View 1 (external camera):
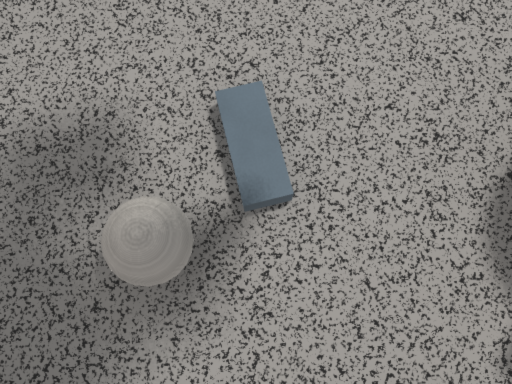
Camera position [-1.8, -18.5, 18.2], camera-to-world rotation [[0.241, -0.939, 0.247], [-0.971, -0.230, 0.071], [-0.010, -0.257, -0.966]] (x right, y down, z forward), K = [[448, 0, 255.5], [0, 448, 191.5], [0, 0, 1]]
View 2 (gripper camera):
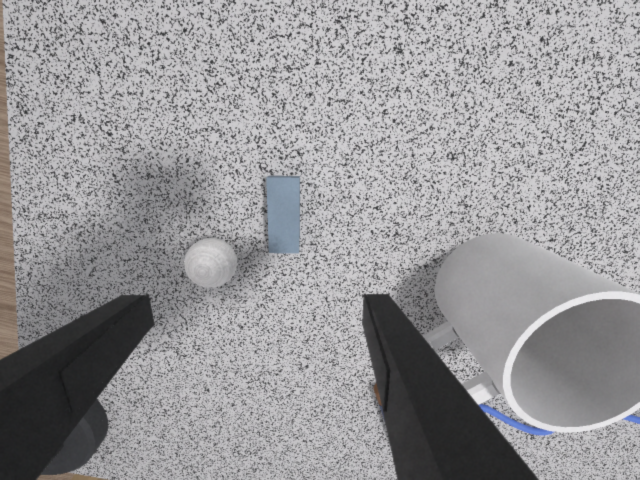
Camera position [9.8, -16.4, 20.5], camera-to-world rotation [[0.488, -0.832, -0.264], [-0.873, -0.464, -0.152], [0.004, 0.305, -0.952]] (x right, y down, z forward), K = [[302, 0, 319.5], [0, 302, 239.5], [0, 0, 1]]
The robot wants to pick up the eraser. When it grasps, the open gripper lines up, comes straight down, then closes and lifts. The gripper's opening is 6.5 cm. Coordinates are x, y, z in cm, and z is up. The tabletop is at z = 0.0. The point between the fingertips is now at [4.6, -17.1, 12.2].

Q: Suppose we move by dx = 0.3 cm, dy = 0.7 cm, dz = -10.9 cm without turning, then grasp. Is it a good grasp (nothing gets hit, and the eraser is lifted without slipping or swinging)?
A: No

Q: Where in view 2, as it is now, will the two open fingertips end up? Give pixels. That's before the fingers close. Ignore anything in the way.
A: [231, 213] and [331, 213]

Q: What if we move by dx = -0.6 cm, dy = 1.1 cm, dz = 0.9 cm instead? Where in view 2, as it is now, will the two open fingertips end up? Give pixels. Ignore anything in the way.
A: [89, 324] and [321, 323]

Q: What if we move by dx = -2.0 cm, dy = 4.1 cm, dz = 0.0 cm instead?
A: [1, 303] and [213, 302]
